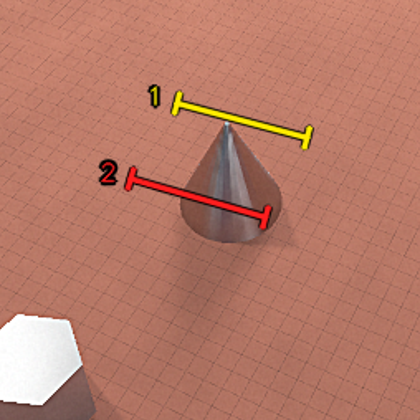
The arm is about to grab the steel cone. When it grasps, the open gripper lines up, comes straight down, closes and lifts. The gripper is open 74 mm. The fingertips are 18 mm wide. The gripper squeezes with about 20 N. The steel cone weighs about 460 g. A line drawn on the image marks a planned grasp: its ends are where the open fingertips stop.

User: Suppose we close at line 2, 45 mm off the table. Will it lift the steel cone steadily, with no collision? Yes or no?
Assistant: No
